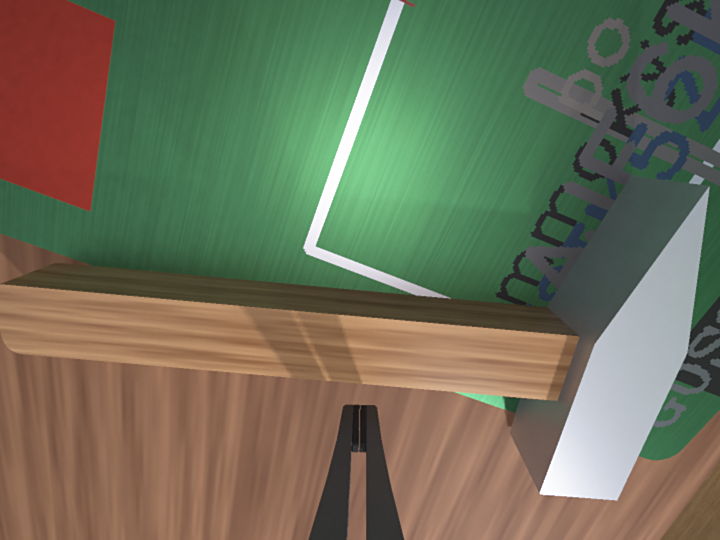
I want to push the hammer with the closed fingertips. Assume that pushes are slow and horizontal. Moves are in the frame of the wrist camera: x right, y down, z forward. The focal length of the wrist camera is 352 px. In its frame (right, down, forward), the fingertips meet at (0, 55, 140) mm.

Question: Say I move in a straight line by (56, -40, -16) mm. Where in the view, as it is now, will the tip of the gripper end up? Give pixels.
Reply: (519, 311)

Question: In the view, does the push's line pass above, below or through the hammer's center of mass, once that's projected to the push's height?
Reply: Above it

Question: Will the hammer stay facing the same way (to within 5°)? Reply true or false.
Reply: false

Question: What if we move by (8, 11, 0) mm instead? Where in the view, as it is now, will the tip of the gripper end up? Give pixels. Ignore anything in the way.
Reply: (380, 435)

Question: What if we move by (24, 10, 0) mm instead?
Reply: (419, 432)

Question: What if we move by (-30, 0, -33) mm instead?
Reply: (261, 451)
